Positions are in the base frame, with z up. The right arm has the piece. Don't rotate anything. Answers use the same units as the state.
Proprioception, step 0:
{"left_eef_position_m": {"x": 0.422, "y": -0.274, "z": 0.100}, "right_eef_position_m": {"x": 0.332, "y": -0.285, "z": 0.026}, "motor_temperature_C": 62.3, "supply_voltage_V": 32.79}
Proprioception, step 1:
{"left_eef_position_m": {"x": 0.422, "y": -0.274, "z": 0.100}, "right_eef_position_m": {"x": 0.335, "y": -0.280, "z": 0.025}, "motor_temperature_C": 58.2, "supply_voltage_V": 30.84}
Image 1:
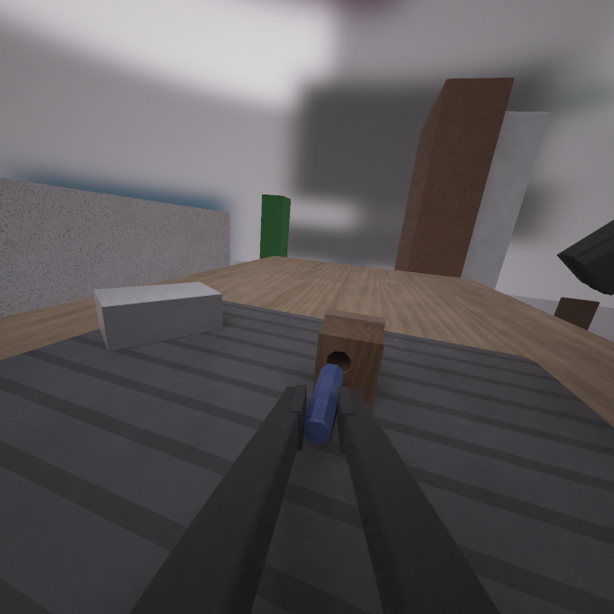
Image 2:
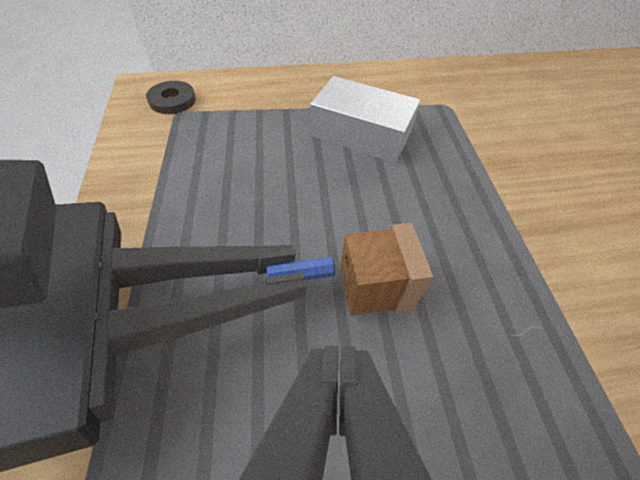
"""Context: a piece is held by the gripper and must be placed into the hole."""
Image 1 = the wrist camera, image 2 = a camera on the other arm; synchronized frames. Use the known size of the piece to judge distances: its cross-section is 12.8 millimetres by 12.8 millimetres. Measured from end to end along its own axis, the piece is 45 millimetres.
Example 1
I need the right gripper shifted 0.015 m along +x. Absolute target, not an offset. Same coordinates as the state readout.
{"x": 0.350, "y": -0.280, "z": 0.025}

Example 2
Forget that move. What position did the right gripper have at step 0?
{"x": 0.332, "y": -0.285, "z": 0.026}
